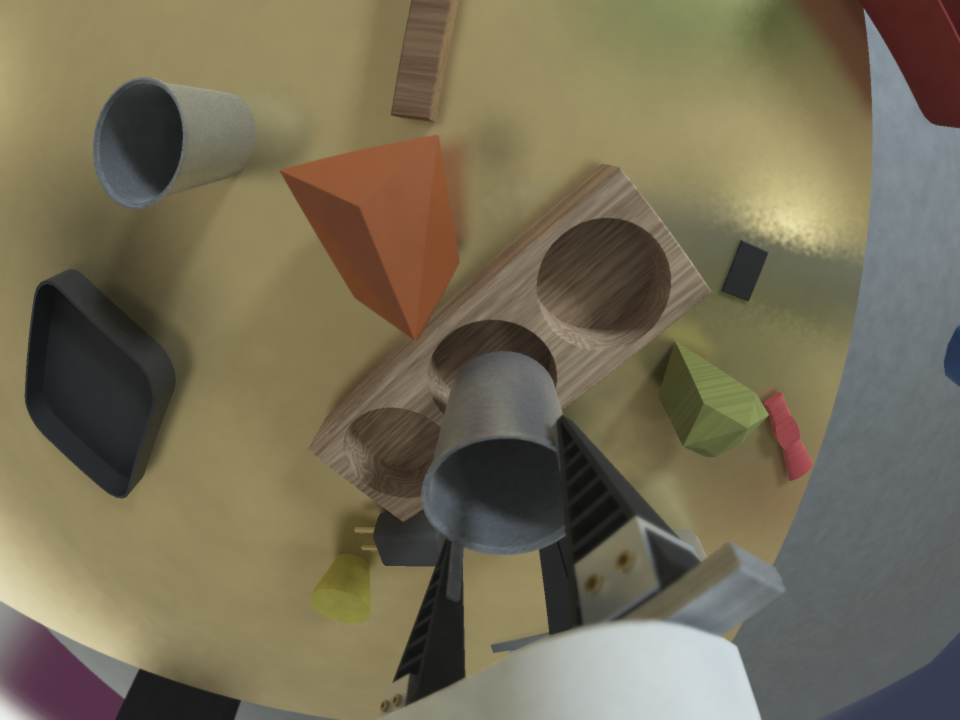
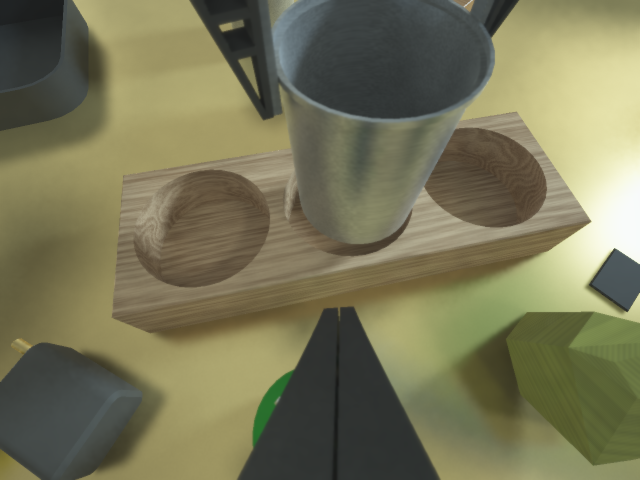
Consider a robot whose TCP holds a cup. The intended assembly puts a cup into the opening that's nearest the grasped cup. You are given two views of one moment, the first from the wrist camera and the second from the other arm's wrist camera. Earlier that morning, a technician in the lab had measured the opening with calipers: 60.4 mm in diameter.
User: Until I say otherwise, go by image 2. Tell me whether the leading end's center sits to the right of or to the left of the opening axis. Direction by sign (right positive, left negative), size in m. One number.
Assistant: +0.0032
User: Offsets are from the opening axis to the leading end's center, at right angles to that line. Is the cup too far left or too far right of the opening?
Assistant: right
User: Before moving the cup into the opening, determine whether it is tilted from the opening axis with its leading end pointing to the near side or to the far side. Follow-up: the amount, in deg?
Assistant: far side, 0.2°
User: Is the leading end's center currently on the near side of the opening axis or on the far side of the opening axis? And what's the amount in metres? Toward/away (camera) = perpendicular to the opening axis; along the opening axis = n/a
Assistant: near side, 0.0053 m
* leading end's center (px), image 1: [503, 399]
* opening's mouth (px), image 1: [492, 380]
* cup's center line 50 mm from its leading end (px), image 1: [504, 471]
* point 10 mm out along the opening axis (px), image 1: [492, 391]
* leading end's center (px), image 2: [355, 194]
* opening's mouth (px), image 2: [347, 197]
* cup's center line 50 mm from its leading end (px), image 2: [371, 95]
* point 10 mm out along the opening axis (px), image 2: [349, 184]
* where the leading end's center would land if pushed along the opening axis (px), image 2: [353, 207]
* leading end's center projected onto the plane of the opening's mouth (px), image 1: [502, 387]
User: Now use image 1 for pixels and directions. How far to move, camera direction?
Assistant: 3.8 mm toward the camera.
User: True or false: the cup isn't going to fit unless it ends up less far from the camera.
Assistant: True
